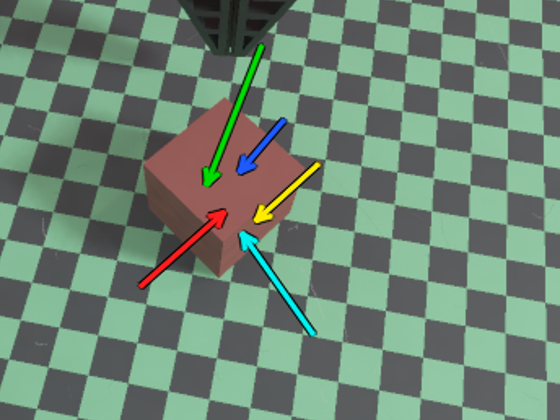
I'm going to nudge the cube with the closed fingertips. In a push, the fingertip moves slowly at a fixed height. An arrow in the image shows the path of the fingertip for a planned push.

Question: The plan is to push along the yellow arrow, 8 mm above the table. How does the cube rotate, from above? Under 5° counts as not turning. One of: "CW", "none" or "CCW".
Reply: CW
